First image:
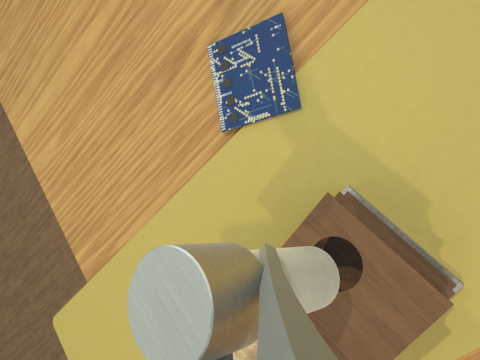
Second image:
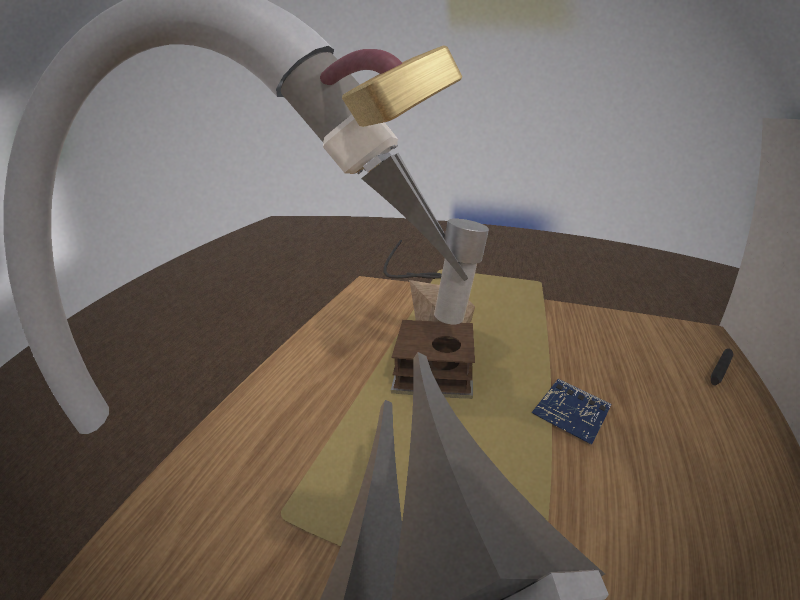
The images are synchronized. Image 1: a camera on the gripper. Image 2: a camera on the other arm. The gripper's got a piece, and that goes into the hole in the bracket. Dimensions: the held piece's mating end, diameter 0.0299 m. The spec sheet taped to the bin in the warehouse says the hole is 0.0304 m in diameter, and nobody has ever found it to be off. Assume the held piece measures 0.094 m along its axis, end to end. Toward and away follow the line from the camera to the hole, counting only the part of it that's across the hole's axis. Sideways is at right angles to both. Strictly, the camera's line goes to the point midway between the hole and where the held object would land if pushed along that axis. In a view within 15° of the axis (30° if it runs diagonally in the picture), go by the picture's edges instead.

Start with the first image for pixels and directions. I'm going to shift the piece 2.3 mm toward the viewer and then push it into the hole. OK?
No. Tilt the piece's tail end 8.3° toward the bottom of the picture and 2.9° toward the viewer, pivoting on its tip. Then make that move, and slide it straight in.
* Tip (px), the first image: [310, 277]
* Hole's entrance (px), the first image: [334, 264]
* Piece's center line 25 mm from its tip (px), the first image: [284, 282]
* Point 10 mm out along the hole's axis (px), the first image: [329, 267]
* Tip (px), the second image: [448, 316]
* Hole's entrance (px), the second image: [446, 344]
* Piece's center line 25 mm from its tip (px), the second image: [453, 293]
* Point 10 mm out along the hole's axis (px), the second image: [446, 336]
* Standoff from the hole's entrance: 32.5 mm
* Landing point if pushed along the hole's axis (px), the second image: [447, 342]
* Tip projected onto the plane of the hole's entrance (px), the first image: [331, 265]
